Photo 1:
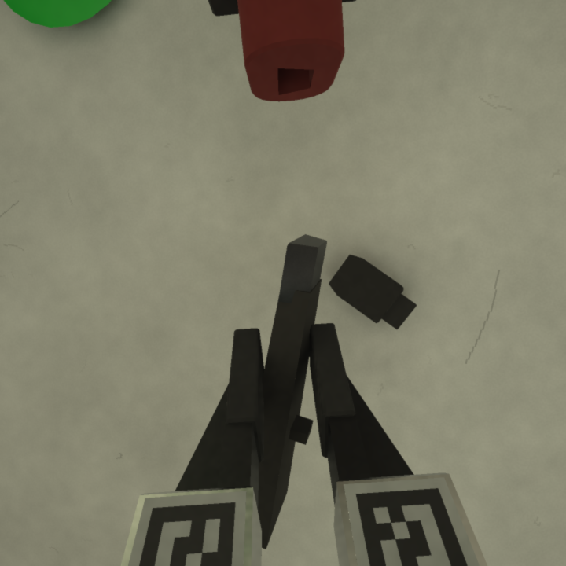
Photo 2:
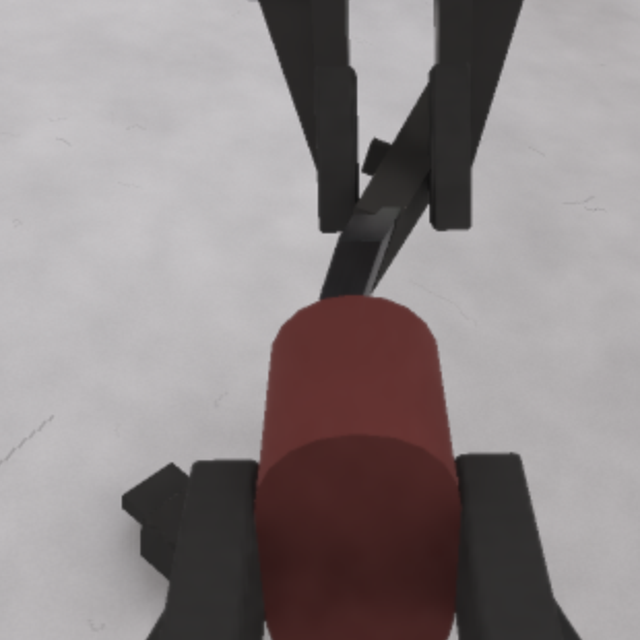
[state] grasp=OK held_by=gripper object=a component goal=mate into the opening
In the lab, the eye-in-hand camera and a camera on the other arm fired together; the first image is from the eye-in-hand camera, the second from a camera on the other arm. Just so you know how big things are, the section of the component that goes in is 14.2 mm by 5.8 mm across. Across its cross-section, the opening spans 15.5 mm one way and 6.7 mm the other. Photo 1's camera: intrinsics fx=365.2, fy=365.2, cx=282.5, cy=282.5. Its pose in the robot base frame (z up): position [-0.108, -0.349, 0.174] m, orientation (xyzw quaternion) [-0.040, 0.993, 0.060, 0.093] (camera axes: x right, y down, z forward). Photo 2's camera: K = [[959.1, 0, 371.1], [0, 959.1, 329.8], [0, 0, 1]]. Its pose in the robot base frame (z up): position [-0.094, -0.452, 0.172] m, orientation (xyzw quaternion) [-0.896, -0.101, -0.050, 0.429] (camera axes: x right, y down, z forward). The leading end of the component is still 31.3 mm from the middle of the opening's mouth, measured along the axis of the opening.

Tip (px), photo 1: (310, 240)
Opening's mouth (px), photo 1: (295, 81)
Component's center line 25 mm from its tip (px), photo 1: (291, 345)
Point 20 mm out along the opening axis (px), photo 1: (303, 186)
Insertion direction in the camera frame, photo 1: [-0.10, -0.98, -0.20]
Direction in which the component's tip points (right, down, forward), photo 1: [0.15, -0.94, -0.31]
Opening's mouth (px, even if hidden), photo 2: (352, 427)
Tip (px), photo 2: (347, 277)
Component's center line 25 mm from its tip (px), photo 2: (386, 213)
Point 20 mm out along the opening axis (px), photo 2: (350, 324)
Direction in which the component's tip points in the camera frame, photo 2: [-0.22, 0.45, -0.87]
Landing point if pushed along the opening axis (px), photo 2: (349, 427)
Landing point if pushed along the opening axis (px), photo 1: (296, 81)

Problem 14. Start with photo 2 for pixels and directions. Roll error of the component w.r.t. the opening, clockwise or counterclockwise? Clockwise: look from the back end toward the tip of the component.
Counterclockwise

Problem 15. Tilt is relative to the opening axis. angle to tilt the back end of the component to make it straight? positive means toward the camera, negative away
+7°

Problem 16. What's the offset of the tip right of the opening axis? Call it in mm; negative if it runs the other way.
-0.3

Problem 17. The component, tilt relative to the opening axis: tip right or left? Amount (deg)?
14 deg left

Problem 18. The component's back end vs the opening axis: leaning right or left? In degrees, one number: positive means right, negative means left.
+14

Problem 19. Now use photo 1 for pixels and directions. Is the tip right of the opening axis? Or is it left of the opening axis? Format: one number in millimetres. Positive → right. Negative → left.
+0.3
